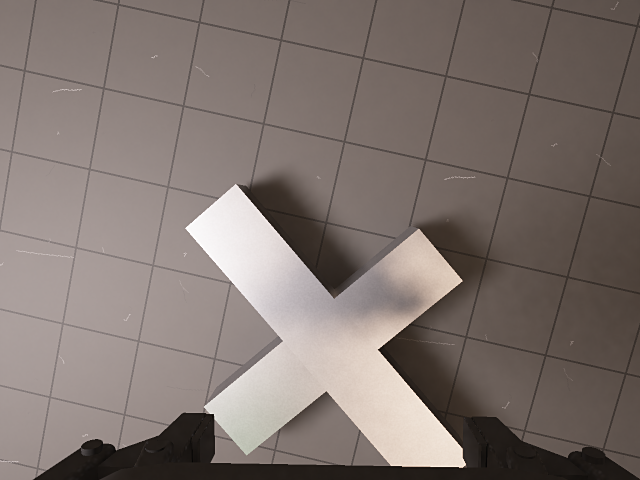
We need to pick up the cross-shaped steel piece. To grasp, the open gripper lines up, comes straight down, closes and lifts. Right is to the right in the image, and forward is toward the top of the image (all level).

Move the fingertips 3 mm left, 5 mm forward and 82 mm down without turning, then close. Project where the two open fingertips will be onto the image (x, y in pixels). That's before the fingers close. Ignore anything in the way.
(257, 331) and (407, 332)

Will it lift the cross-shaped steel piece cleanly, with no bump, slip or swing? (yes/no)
yes
